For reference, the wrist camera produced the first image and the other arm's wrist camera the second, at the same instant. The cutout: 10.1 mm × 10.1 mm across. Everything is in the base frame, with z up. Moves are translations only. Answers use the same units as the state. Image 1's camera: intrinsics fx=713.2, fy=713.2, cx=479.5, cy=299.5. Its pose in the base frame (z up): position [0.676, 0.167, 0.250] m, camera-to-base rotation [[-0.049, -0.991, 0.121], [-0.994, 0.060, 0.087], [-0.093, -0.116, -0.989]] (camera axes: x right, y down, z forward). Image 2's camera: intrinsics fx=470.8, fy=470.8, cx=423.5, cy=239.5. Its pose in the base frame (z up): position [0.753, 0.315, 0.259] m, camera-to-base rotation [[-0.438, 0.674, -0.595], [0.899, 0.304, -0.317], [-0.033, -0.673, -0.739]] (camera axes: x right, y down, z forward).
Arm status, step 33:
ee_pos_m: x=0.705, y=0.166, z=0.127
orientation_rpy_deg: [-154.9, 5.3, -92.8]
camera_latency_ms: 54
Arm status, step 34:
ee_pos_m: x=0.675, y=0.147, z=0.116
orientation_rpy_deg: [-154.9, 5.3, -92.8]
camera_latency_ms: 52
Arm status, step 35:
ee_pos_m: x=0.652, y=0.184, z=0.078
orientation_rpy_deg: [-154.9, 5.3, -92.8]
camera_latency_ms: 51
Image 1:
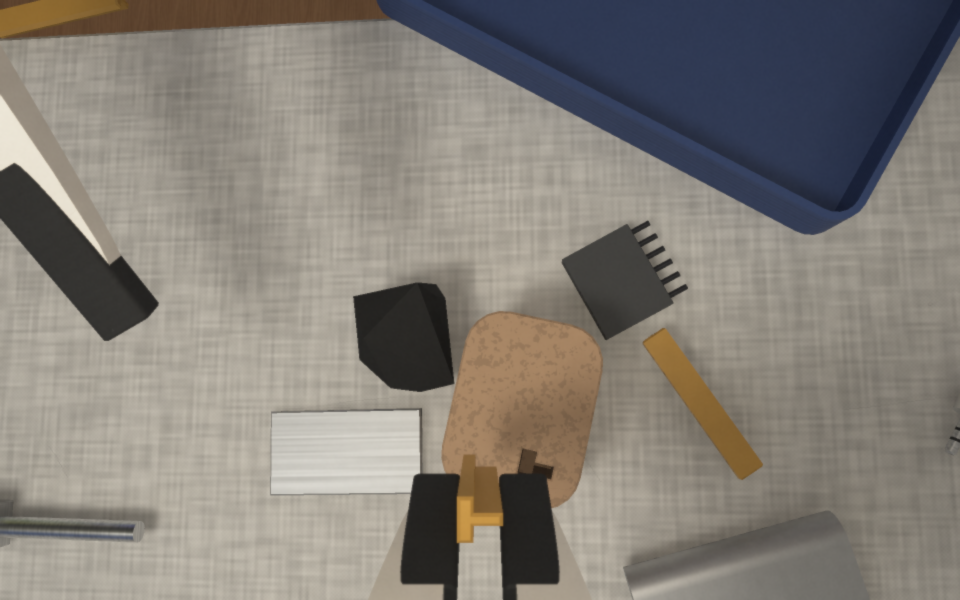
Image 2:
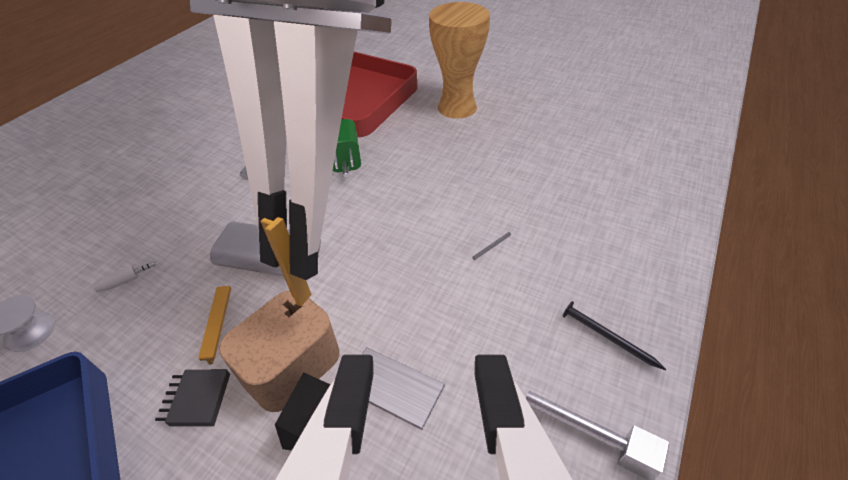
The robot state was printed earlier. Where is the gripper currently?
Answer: x=0.652, y=0.184, z=0.078

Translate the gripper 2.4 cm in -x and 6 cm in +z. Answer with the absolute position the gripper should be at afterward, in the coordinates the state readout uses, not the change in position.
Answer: x=0.628, y=0.184, z=0.138

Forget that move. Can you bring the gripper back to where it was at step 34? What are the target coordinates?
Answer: x=0.675, y=0.147, z=0.116
